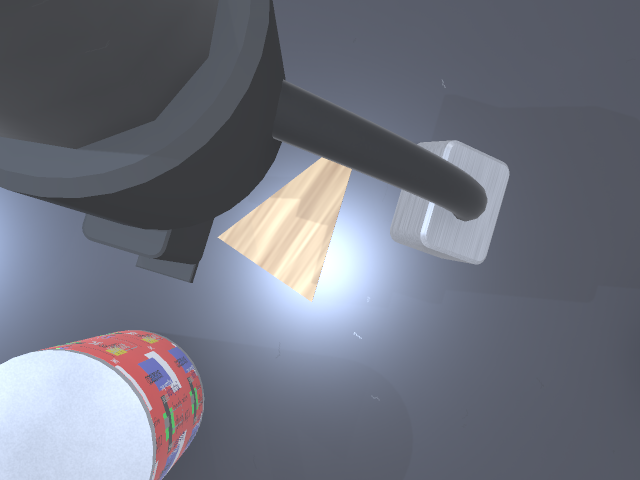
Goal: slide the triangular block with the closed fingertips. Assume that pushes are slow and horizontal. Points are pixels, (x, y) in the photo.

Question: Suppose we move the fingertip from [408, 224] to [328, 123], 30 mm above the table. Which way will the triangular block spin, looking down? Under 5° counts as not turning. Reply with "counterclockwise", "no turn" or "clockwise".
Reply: counterclockwise
